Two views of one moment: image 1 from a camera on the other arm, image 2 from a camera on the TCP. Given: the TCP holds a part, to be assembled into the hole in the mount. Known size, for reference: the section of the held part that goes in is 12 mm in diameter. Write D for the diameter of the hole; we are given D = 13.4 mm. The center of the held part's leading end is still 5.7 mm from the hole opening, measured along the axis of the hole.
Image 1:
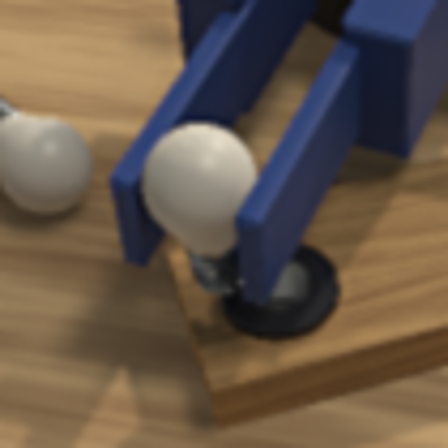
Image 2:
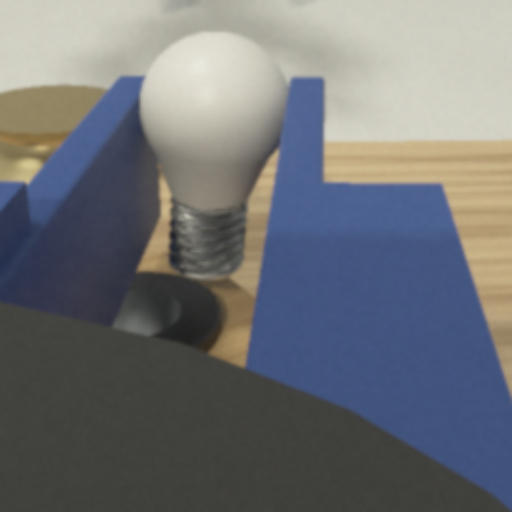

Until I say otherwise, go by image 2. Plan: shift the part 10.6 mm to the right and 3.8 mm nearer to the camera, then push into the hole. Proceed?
No. That move goes the wrong way. Tilt the part's tail end 3° to the left, pivoting on its lower end. Shift the part 10.6 mm to the left and 3.8 mm nearer to the camera. Then push it straight in.
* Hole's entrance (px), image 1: (278, 284)
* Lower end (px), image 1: (222, 273)
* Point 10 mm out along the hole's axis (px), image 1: (275, 252)
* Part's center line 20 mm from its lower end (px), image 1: (205, 203)
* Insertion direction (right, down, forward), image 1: [0.03, 0.61, 0.79]
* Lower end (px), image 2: (205, 262)
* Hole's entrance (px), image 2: (135, 312)
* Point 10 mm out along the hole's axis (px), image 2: (134, 252)
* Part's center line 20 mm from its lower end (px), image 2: (213, 142)
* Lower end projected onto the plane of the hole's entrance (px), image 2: (205, 295)
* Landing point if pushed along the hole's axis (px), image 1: (225, 292)
